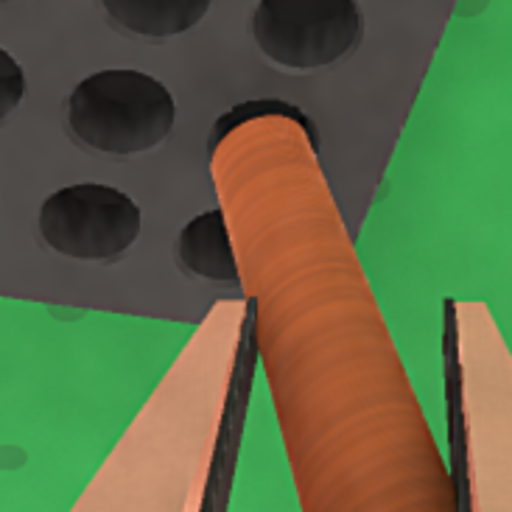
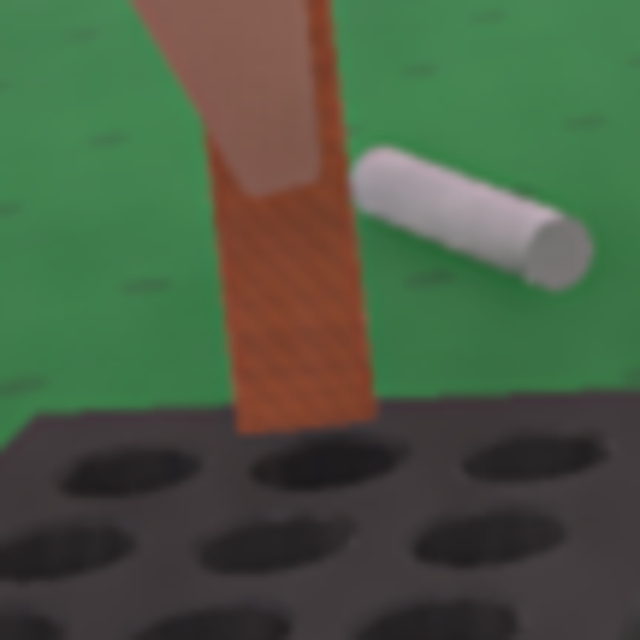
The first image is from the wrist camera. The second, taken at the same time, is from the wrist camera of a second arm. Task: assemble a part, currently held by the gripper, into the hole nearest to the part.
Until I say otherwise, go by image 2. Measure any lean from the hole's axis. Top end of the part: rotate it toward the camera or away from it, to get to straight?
Toward

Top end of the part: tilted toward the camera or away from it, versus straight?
Away

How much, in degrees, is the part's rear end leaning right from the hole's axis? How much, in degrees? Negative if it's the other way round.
2

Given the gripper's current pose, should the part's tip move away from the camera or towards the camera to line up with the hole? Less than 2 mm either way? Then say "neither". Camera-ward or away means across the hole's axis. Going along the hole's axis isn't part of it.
neither

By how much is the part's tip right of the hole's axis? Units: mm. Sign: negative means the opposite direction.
-1.5

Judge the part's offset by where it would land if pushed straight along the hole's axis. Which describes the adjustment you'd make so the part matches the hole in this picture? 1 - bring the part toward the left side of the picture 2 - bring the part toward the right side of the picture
2
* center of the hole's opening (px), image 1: [264, 144]
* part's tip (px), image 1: [260, 155]
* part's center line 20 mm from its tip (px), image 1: [304, 285]
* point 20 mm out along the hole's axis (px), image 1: [255, 271]
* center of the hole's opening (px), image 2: [330, 461]
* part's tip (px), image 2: [308, 424]
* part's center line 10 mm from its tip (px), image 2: [295, 313]
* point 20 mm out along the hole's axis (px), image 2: [298, 249]
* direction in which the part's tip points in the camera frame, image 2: [0.10, 0.99, 0.08]
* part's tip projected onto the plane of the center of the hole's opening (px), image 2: [314, 464]
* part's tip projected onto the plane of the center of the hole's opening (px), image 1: [262, 135]

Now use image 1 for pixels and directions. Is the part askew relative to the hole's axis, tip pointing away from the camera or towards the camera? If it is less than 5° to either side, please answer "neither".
neither
